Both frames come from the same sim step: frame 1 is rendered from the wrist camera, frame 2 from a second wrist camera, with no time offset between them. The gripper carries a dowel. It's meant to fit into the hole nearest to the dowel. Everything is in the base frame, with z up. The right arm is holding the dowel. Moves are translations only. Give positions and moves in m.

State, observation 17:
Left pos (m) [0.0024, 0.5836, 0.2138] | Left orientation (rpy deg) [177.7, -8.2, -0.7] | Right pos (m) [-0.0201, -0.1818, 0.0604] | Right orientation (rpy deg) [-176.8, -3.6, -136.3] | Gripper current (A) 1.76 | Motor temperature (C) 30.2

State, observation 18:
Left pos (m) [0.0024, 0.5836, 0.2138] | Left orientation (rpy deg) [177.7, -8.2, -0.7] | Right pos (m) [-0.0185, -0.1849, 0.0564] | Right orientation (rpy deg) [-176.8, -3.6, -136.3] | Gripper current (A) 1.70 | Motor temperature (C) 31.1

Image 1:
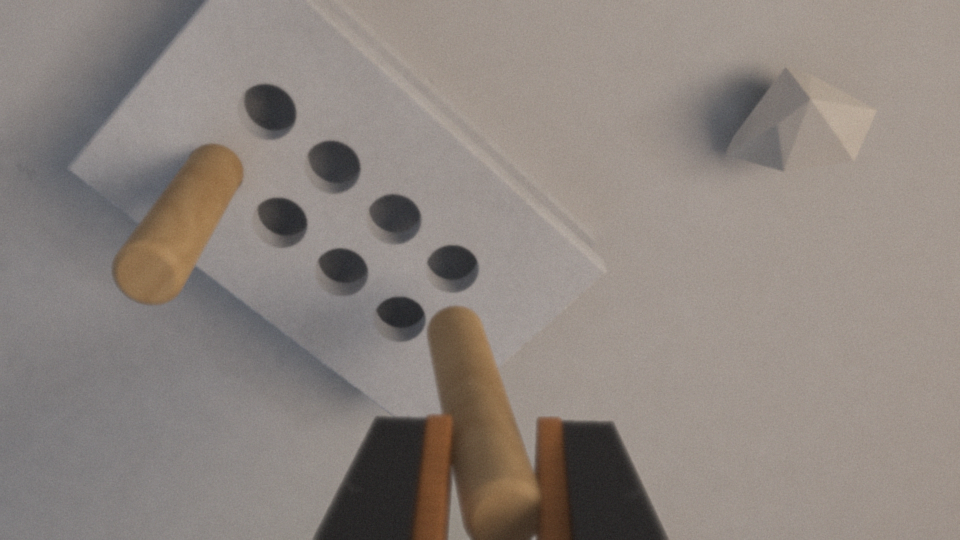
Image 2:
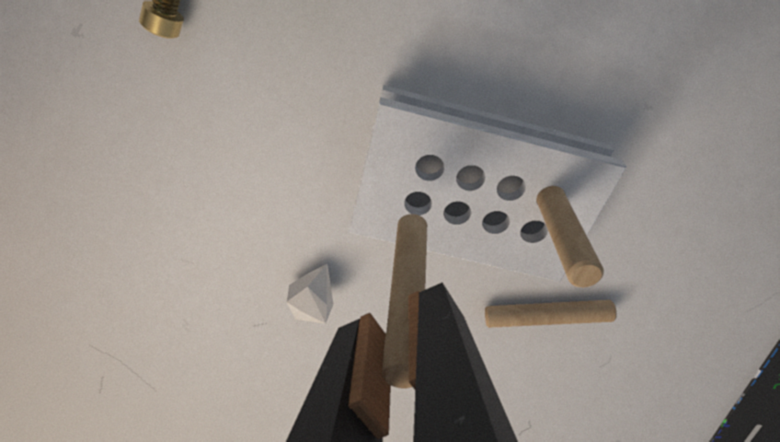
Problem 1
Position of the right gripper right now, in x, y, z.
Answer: [-0.0185, -0.1849, 0.0564]
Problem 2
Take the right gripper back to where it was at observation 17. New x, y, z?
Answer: [-0.0201, -0.1818, 0.0604]
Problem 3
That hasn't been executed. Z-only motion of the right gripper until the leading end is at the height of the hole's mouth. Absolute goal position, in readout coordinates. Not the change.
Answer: [-0.0185, -0.1849, 0.0433]
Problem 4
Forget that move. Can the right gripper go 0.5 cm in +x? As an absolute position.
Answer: [-0.0135, -0.1849, 0.0564]
